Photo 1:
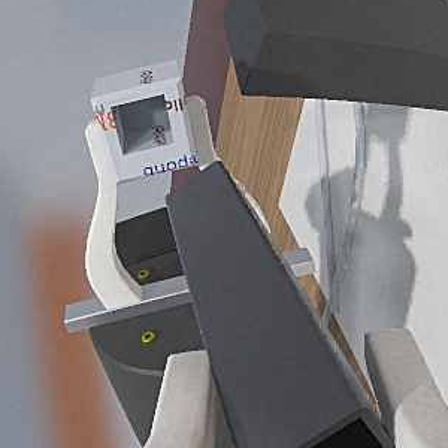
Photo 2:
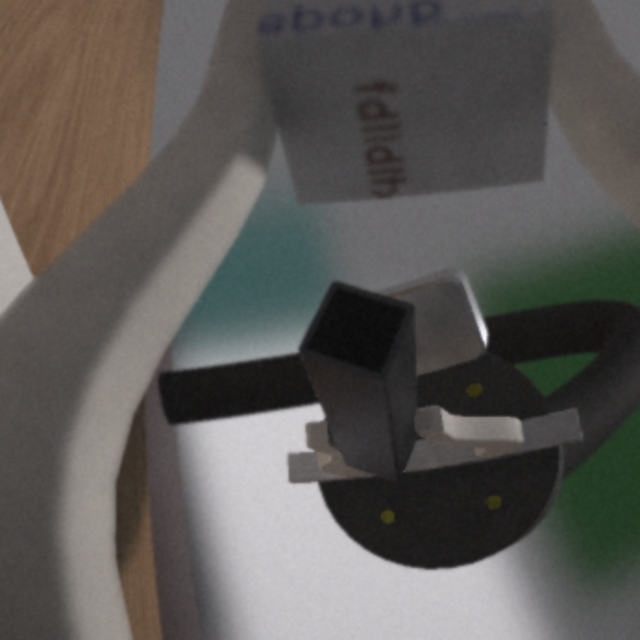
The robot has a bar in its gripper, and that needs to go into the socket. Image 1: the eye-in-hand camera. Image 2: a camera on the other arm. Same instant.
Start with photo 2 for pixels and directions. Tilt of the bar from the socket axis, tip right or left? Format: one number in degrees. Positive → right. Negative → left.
2
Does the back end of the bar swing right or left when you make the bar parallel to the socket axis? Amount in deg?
Right, 2°
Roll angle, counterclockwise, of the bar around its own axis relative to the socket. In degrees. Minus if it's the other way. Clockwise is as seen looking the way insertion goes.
23
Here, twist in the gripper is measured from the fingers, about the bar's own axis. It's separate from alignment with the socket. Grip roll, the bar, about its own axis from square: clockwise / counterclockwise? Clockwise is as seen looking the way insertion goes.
Counterclockwise
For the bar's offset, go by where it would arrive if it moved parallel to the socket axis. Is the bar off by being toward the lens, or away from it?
Toward the lens, 6 mm.
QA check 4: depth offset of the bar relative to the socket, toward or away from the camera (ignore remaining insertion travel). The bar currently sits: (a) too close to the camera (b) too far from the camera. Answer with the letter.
a
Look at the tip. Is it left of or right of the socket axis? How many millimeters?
Left, 13 mm
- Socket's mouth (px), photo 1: [142, 125]
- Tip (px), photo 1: [209, 202]
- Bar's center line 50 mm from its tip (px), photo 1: [267, 331]
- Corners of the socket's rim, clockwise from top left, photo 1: [110, 107], [164, 94], [174, 142], [122, 155]
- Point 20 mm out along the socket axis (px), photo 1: [144, 151]
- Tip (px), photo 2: [357, 329]
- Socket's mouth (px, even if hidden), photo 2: [415, 103]
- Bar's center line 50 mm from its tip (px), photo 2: [375, 419]
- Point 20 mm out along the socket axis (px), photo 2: [424, 207]
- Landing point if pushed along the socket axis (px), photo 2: [312, 149]
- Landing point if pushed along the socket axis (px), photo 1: [190, 136]
